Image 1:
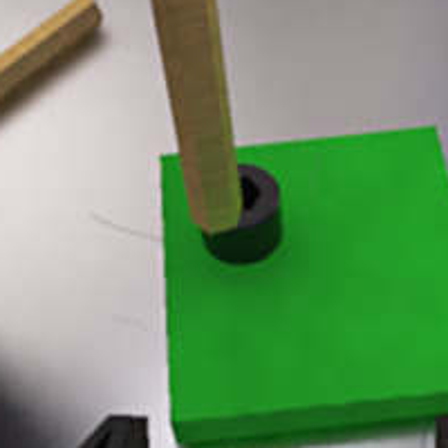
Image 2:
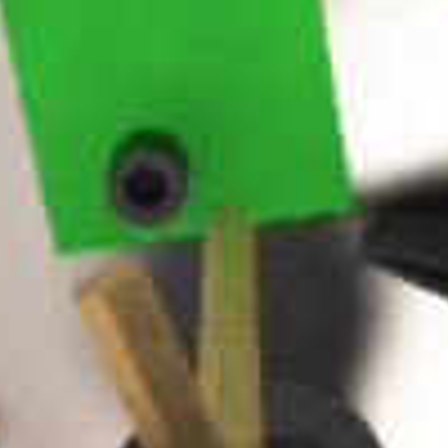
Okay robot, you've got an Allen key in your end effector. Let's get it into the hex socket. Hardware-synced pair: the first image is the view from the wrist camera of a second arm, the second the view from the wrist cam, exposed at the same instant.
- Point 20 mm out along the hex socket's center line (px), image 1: (224, 88)
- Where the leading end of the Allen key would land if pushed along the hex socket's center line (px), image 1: (225, 264)
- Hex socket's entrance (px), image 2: (146, 188)

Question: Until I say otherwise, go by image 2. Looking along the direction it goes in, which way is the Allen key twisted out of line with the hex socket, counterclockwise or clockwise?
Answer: It's twisted 12° counterclockwise out of line.

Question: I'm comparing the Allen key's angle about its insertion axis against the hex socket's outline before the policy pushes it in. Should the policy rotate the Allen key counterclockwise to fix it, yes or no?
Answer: No.
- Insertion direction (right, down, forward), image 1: [0.04, 0.61, 0.79]
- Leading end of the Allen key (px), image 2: (230, 219)
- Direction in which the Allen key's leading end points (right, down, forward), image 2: [0.01, -0.31, 0.95]
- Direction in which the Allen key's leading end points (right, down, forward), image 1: [0.04, 0.62, 0.79]
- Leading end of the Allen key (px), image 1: (217, 214)
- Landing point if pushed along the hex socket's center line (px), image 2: (229, 191)

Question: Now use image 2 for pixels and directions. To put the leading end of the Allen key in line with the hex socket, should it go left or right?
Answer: Left
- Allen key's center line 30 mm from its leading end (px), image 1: (187, 24)
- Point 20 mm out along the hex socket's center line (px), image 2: (137, 245)
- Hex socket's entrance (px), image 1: (237, 194)
